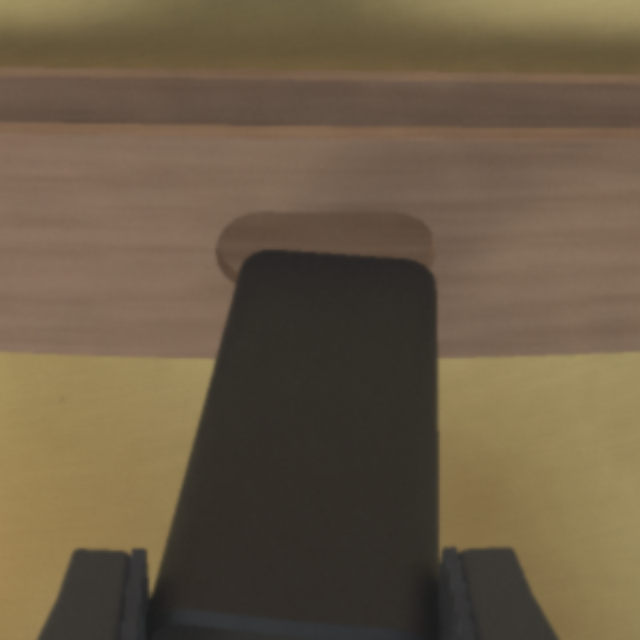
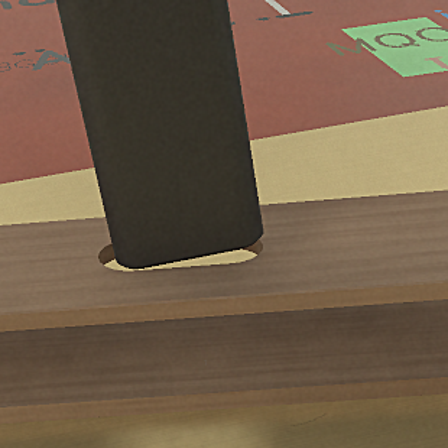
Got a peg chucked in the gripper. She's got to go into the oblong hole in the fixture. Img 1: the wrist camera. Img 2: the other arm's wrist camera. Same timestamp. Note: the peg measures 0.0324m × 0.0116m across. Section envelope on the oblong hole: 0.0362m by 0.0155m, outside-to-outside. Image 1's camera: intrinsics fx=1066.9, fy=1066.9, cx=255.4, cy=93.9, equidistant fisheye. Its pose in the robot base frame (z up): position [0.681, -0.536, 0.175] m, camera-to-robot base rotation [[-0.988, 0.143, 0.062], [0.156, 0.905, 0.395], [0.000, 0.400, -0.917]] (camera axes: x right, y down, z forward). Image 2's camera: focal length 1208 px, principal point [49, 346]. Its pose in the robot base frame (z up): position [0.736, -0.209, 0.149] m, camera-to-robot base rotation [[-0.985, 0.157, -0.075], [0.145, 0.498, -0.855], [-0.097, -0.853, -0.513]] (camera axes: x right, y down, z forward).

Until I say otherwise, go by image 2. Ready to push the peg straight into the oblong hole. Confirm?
Not yet. Swing the peg's rear end 8 deg right, pivoting on its tip. Move the peg 2 mm left and 4 mm to the far side. Then push it straight in.

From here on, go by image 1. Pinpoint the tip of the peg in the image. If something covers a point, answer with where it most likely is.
[337, 279]

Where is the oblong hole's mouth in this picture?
[326, 253]

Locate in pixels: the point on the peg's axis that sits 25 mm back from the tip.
[326, 375]

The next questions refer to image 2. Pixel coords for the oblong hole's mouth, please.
[180, 250]

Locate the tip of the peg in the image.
[189, 249]

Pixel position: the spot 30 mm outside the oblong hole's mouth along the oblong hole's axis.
[174, 121]

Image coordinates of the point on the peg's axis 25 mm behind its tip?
[169, 143]

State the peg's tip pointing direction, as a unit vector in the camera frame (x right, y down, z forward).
[0.23, 0.83, 0.51]

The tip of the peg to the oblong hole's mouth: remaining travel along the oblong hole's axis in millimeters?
2 mm

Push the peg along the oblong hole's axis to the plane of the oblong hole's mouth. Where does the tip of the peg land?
[190, 258]

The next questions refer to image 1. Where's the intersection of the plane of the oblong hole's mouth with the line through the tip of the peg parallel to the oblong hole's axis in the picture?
[337, 272]
